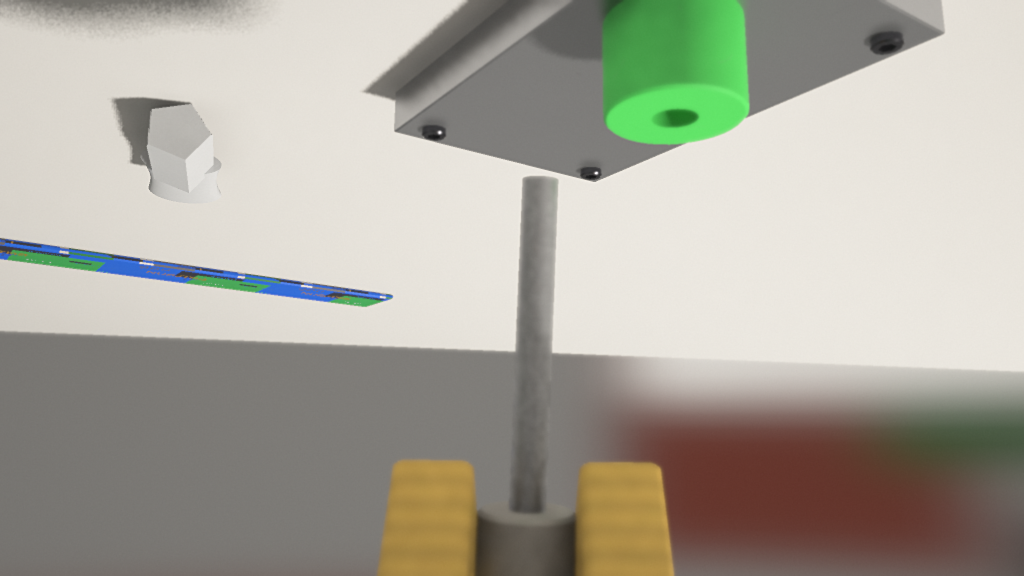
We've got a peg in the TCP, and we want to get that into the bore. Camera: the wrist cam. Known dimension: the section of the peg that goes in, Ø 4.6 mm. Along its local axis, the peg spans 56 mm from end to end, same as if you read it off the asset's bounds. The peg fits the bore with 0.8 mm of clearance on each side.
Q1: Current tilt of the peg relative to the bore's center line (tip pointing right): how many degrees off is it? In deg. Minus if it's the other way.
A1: 3
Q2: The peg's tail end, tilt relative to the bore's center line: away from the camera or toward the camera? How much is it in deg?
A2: 8° away
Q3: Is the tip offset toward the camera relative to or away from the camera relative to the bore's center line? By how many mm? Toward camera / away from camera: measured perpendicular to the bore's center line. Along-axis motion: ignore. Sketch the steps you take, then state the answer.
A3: Tip at (540, 179), bore at (675, 118)
Gap along the axis ≈ 9.9 mm
Pushed straight in, it lands at (540, 108)
Its miss has a component of 14.8 px toward the camera
Scale that way ≈ 3.1 px/mm
Offset = 14.8 / 3.1 = 4.8 mm
So: 4.8 mm toward
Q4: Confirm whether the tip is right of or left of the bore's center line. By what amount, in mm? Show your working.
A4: Tip at (540, 179), bore at (675, 118)
Gap along the axis ≈ 9.9 mm
Pushed straight in, it lands at (540, 108)
Its miss has a component of 134.0 px left
Scale that way ≈ 7.55 px/mm
Offset = 134.0 / 7.55 = 17.7 mm
So: 17.7 mm left
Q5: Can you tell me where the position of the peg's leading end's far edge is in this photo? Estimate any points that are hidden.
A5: (542, 183)
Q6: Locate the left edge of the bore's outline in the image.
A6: (651, 119)
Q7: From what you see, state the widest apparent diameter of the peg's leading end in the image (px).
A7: 36
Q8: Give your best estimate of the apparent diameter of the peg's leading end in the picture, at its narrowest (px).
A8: 7
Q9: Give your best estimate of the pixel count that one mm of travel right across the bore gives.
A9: 7.5
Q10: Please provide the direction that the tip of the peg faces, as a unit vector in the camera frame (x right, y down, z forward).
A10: [0.04, -1.00, 0.08]
